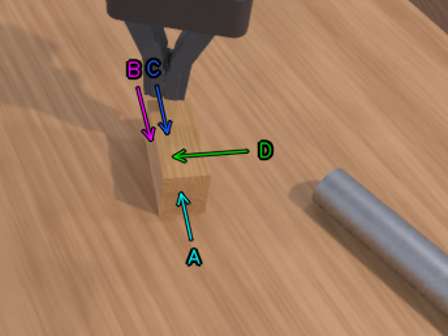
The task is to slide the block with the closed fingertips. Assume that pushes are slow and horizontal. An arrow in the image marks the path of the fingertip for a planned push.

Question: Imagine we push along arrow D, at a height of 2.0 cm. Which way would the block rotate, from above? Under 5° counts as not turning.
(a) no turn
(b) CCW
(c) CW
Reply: c
